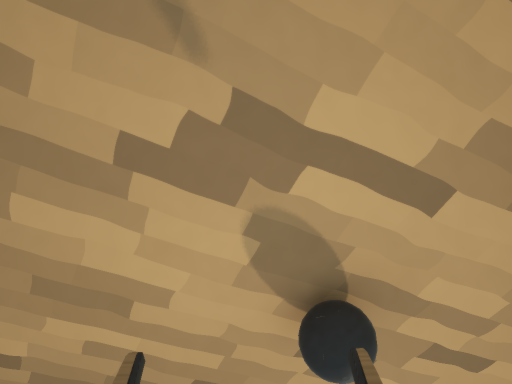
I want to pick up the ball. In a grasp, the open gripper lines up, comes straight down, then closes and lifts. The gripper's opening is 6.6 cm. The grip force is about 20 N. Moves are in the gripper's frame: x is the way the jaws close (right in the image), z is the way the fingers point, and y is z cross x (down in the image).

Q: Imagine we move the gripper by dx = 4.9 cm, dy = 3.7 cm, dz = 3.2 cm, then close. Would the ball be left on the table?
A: No

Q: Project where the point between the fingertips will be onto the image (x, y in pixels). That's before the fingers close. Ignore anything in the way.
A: (353, 332)

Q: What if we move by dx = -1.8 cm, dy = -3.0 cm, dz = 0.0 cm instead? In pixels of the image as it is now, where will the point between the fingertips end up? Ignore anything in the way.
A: (180, 292)

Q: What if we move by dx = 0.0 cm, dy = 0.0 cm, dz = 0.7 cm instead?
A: (247, 334)
